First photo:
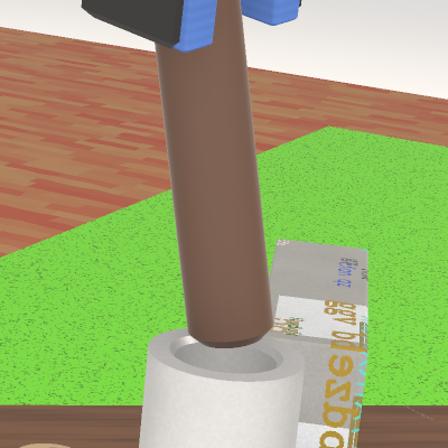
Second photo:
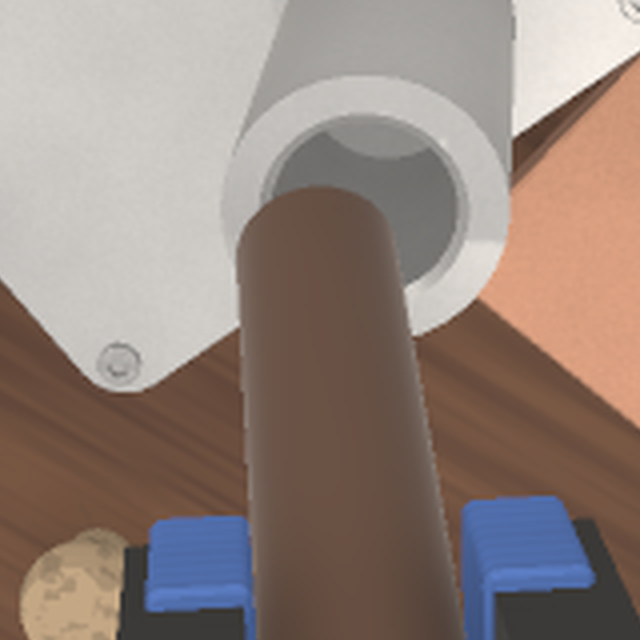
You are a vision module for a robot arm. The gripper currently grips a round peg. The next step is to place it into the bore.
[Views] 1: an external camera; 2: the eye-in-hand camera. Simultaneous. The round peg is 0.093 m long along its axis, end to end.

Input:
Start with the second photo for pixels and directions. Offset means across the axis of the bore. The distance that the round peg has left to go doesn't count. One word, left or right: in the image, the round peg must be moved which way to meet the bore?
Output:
right

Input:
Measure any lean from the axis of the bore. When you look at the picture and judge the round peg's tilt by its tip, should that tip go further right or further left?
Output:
The tip should go further right.

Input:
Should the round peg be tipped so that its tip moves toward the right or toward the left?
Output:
Its tip should move toward the right.

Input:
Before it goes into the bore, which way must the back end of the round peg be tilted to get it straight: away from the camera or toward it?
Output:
The back end must be tilted 6° toward the camera.

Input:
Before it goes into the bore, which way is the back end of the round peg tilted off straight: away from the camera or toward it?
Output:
The back end is tilted 6° away from the camera.

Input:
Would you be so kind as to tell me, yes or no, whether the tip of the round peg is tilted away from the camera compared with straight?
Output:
No

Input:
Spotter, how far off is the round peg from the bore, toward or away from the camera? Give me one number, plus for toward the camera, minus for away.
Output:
-3.8 mm
